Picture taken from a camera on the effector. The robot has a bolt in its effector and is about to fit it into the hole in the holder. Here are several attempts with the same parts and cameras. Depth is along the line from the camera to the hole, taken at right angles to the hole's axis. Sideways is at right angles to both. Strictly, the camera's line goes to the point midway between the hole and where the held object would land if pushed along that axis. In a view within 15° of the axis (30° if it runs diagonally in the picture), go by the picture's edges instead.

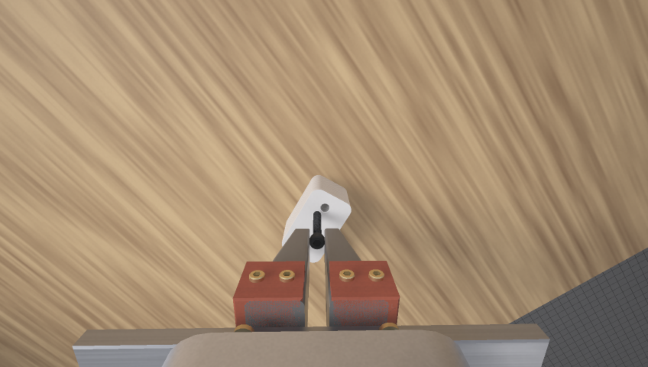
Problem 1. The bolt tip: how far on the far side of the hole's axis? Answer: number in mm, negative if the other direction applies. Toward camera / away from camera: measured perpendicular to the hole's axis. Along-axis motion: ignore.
2
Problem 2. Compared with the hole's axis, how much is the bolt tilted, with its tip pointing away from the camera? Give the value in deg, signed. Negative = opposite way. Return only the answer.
0
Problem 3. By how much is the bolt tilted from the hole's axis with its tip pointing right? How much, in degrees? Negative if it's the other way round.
0
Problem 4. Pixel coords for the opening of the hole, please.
(325, 208)
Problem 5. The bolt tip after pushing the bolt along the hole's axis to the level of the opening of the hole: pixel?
(317, 212)
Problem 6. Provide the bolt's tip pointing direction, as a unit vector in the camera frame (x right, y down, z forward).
[-0.03, -0.34, 0.94]
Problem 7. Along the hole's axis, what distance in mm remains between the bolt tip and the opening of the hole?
2 mm

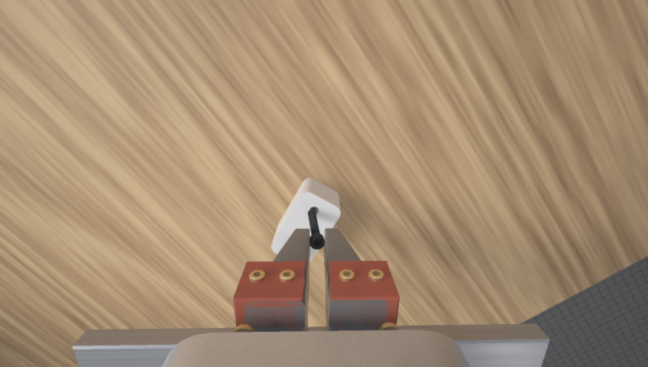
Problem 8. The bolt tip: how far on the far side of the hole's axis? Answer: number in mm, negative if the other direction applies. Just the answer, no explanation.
0
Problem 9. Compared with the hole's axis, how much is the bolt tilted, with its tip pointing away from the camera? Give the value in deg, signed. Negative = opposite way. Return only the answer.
-2
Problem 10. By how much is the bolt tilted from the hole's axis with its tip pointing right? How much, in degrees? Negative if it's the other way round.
-8
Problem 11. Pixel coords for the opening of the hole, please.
(314, 210)
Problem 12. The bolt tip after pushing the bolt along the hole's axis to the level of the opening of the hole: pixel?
(311, 211)
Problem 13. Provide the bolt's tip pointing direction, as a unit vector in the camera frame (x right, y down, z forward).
[-0.13, -0.37, 0.92]
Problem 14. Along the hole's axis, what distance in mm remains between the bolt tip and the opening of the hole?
2 mm

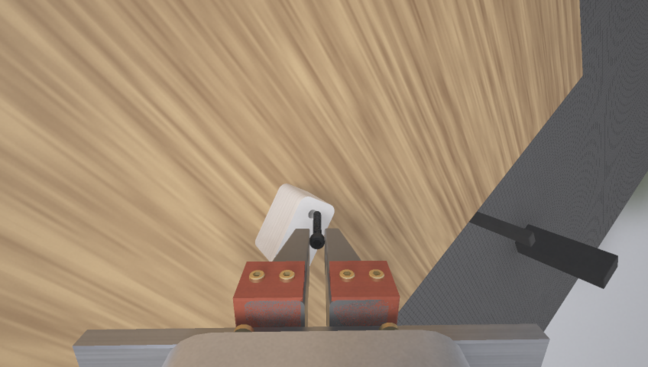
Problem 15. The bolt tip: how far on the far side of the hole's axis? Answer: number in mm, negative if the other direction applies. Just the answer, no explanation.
1
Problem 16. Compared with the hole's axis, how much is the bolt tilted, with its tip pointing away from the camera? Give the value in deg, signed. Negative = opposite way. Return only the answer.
24
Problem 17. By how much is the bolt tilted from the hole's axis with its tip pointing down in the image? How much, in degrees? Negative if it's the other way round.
-20
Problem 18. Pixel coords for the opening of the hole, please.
(312, 214)
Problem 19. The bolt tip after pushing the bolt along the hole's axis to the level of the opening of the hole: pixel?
(315, 213)
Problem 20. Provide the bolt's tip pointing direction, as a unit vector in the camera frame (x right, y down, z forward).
[-0.03, -0.34, 0.94]
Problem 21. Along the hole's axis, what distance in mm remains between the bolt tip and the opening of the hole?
2 mm

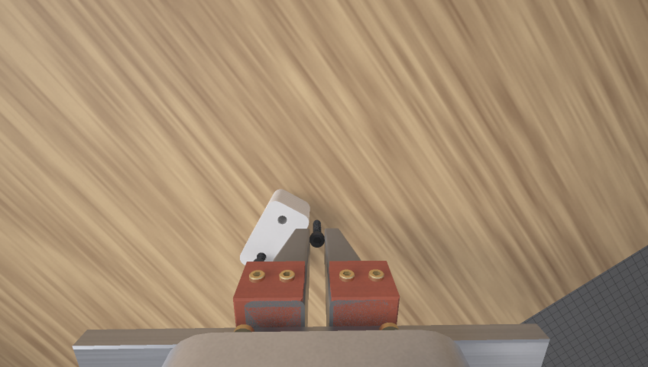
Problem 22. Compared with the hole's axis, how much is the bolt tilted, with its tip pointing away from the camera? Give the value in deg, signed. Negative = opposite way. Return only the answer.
6
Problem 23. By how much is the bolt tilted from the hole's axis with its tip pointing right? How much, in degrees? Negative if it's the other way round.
1
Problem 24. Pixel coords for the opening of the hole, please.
(282, 220)
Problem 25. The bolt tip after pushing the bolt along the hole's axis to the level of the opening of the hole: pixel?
(316, 223)
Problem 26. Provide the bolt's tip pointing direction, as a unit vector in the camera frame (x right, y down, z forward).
[-0.04, -0.14, 0.99]
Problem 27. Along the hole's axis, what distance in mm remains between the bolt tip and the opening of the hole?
0 mm

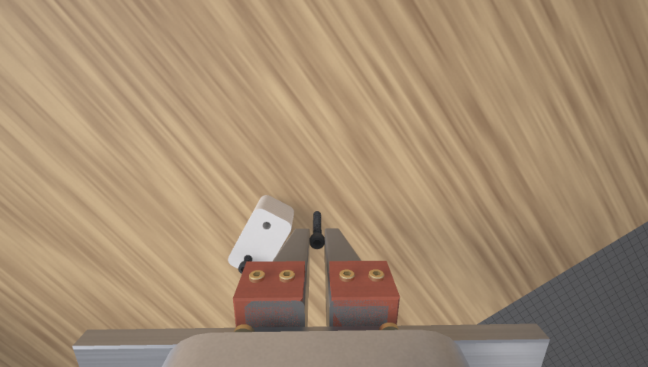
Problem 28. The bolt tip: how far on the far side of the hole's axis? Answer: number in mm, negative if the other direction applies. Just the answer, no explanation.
-17
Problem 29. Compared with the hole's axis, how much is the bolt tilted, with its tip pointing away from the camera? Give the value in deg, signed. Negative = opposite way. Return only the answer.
-3
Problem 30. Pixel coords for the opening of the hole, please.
(266, 225)
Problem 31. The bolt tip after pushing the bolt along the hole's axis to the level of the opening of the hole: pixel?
(317, 205)
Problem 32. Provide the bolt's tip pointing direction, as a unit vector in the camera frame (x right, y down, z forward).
[-0.03, -0.34, 0.94]
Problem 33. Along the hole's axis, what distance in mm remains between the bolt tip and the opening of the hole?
13 mm

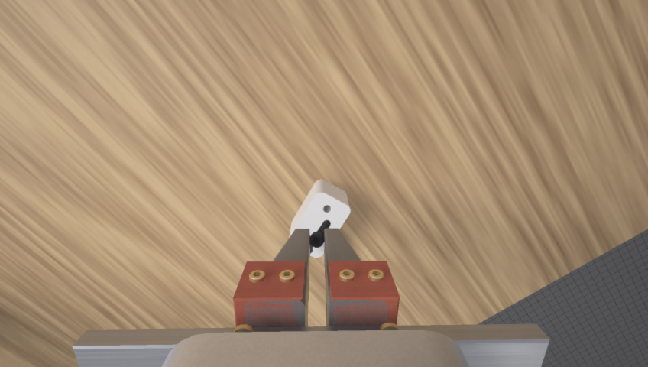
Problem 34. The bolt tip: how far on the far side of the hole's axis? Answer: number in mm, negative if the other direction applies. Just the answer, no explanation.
-1
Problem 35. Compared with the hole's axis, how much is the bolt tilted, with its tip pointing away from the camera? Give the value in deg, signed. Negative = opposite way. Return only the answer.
13
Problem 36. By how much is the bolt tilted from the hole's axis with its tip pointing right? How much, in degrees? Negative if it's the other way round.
10
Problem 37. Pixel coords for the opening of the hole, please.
(327, 209)
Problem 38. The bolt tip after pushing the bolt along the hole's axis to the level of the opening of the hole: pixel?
(325, 206)
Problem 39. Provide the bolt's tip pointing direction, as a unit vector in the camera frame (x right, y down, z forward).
[0.15, -0.14, 0.98]
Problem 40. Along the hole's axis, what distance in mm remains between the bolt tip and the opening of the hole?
21 mm

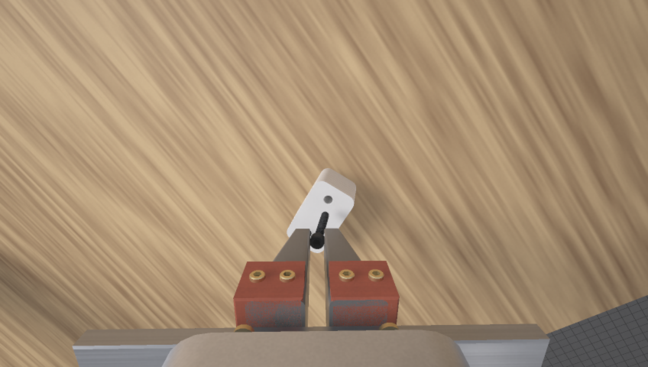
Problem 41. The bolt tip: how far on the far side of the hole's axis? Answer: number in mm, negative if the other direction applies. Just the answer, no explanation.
5
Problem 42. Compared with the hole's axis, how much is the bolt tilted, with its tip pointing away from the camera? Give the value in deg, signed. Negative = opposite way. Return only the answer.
1
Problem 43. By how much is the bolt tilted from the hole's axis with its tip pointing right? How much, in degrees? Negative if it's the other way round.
-1
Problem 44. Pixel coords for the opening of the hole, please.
(328, 199)
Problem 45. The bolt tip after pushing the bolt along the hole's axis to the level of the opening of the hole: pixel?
(327, 209)
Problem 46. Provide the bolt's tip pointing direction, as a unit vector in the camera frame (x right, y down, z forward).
[0.12, -0.32, 0.94]
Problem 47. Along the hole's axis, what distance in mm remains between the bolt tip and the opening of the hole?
7 mm

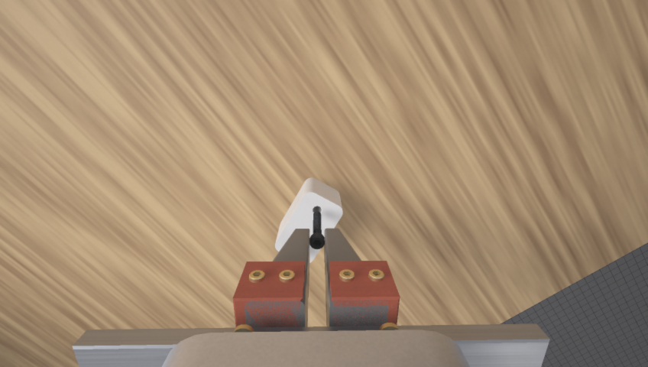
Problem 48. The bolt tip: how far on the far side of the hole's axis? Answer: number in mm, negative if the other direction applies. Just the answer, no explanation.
0
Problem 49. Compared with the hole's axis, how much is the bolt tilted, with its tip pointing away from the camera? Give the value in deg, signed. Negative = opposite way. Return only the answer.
0
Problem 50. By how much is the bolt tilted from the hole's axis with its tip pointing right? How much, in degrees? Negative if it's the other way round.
0
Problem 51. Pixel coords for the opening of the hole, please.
(317, 210)
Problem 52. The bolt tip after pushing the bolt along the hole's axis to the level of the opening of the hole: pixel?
(317, 210)
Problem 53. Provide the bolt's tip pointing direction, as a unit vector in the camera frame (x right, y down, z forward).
[-0.03, -0.34, 0.94]
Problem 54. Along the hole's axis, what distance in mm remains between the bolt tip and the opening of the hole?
5 mm
